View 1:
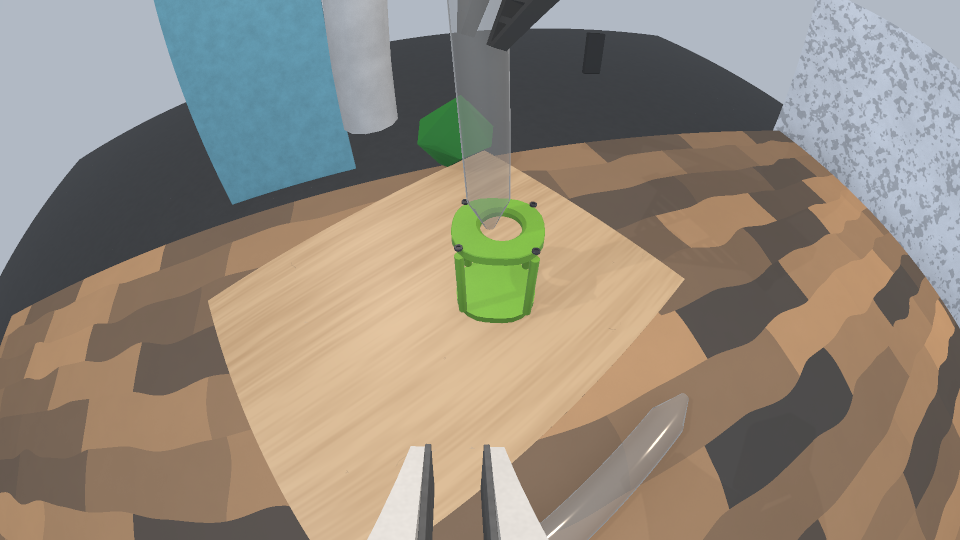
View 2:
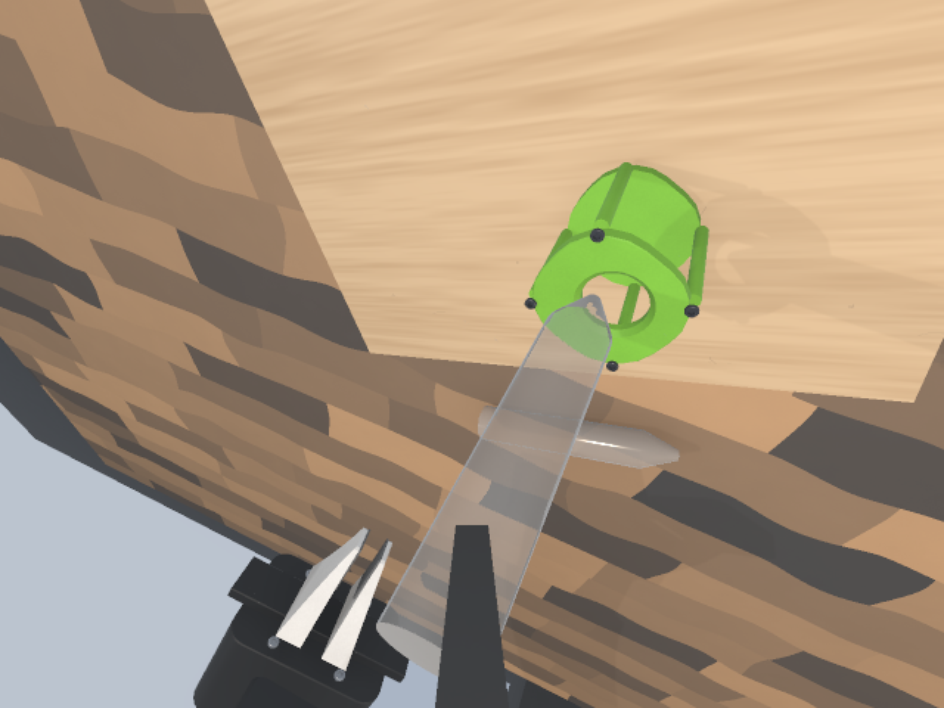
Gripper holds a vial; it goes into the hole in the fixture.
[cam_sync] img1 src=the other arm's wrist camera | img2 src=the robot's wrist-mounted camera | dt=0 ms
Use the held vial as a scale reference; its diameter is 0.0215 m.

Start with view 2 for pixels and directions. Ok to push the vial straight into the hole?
No. Tilt the vial's back end 3° right, pivoting on its tip. Move the vial 6.7 mm right. Then slide it straight in.
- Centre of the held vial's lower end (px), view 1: (489, 226)
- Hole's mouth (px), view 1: (501, 223)
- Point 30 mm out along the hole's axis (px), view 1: (503, 176)
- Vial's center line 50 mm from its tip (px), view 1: (485, 143)
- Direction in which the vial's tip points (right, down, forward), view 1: [0.05, 0.64, 0.77]
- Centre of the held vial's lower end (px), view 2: (593, 300)
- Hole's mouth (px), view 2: (613, 306)
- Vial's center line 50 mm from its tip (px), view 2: (545, 403)
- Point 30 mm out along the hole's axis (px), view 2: (594, 364)
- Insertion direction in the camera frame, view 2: [0.38, -0.64, 0.67]
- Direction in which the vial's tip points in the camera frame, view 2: [0.42, -0.63, 0.65]
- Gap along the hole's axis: 0.3 mm
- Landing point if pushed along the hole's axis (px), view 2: (593, 300)
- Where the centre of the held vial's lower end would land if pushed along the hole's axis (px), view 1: (489, 226)

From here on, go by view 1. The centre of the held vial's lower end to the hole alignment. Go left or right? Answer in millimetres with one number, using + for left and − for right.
-6.0

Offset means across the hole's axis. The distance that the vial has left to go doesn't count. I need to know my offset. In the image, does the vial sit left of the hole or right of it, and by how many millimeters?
Left of it, 6.0 mm
